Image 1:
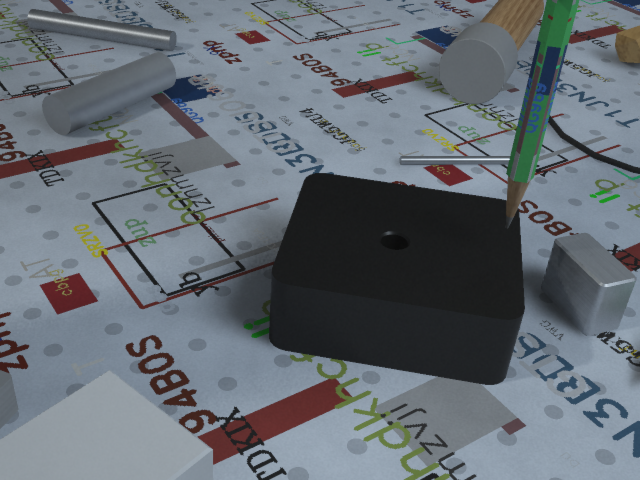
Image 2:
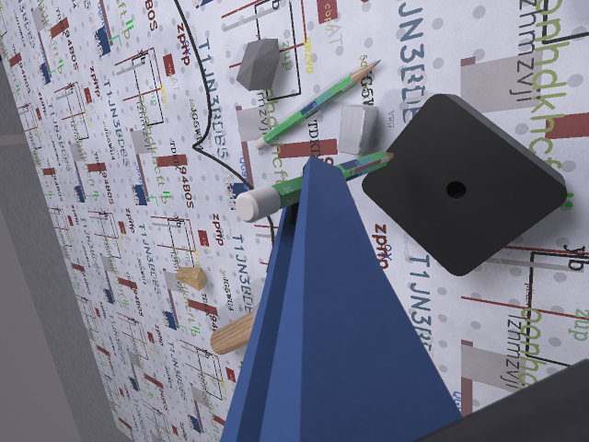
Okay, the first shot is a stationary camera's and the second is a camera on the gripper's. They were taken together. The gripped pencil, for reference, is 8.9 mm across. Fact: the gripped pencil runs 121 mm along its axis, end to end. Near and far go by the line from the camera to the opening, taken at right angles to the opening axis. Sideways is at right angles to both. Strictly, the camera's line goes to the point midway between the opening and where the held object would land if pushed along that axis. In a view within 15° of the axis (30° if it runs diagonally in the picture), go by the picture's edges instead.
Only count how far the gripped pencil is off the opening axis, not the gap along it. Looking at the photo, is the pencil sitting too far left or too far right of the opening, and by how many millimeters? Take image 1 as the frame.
Too far right, 36.5 mm

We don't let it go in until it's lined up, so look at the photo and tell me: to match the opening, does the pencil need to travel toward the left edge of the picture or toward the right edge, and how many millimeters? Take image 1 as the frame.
Toward the left edge, 36.5 mm
